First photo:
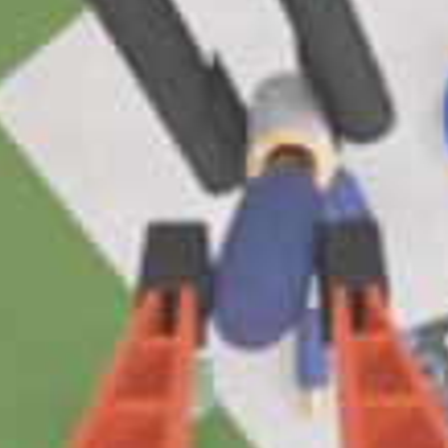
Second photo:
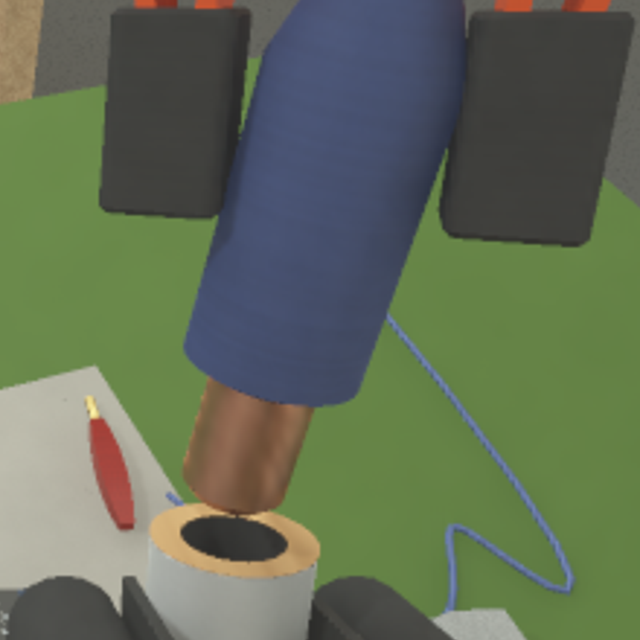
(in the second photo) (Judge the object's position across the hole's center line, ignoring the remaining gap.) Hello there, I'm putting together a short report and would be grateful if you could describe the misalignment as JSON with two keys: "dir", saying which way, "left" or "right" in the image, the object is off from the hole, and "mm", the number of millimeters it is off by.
{"dir": "left", "mm": 0.9}
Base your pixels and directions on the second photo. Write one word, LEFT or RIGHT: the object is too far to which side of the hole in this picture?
LEFT
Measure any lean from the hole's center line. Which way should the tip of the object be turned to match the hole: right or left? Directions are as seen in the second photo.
Right
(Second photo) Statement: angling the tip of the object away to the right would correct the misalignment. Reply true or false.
true
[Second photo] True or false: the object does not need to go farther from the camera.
False
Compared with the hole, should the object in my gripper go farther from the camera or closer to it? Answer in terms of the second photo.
It should go farther from the camera.
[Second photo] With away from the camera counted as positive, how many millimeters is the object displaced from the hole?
-2.1 mm
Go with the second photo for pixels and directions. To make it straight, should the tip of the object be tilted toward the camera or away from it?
The tip should be tilted 6° toward the camera.
